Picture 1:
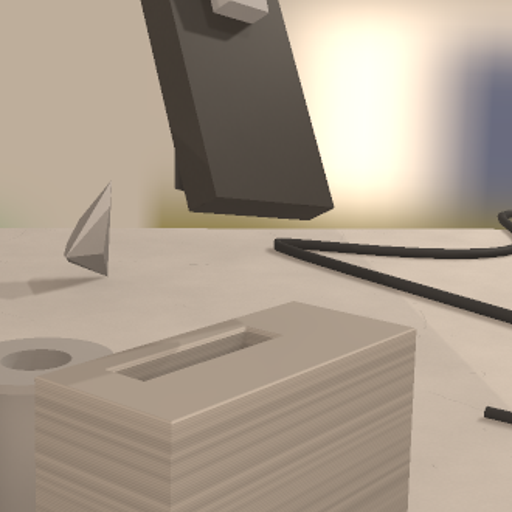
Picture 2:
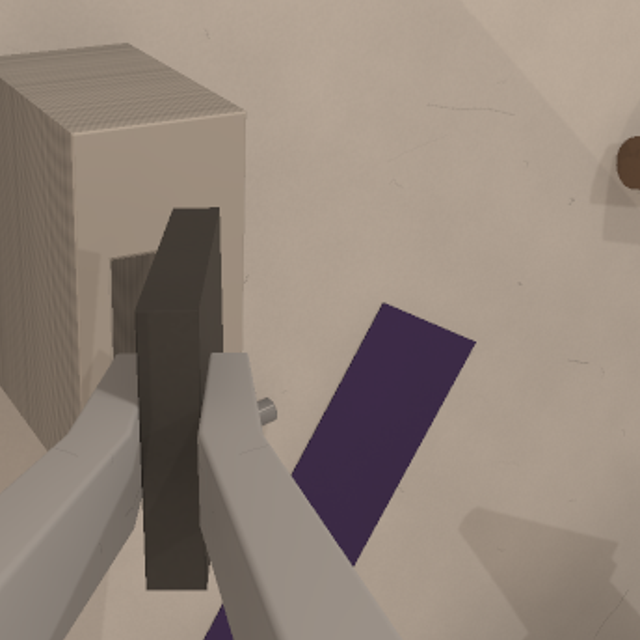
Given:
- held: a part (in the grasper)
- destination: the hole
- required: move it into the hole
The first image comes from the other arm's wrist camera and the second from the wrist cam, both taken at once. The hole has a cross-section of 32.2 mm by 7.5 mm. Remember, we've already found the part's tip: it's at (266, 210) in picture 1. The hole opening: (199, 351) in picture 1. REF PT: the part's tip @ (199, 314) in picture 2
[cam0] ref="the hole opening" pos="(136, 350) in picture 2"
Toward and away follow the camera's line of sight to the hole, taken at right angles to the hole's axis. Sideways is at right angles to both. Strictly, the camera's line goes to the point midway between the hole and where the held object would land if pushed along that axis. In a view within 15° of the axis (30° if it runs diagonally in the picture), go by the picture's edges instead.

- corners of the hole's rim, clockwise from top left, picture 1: (110, 369), (246, 327), (278, 335), (144, 379)
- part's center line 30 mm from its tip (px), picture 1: (227, 57)
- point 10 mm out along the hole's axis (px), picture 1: (200, 292)
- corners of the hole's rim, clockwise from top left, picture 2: (112, 261), (156, 254), (158, 433), (116, 443)
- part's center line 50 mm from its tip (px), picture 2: (175, 437)
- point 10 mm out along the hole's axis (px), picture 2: (161, 376)
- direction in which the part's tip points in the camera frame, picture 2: [0.03, -0.24, 0.97]
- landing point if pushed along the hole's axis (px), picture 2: (139, 261)
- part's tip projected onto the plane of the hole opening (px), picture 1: (263, 333)

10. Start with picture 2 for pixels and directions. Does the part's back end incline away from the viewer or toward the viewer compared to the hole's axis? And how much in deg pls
toward, 26°

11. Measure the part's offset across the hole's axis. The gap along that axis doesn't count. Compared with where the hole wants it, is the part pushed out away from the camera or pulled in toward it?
Pulled in

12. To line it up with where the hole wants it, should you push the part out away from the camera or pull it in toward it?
Push out

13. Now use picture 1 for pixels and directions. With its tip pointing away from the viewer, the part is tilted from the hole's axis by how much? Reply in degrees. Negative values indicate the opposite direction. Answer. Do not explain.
-26

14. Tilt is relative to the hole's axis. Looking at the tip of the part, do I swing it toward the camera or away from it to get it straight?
Away

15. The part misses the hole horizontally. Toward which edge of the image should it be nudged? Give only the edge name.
left

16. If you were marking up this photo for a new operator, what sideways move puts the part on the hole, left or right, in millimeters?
Left, 10.8 mm
